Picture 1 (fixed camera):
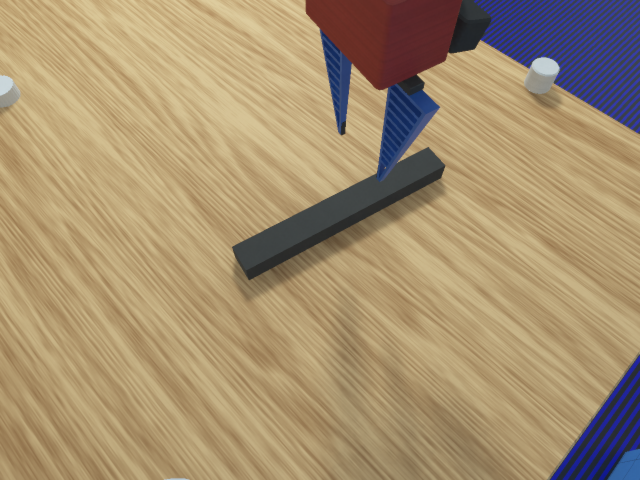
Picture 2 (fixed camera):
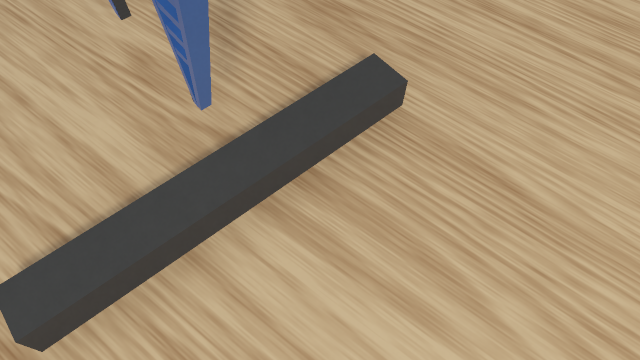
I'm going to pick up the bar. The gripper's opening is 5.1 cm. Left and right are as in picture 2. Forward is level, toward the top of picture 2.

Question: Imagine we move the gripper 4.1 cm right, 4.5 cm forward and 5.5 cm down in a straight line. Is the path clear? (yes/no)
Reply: yes
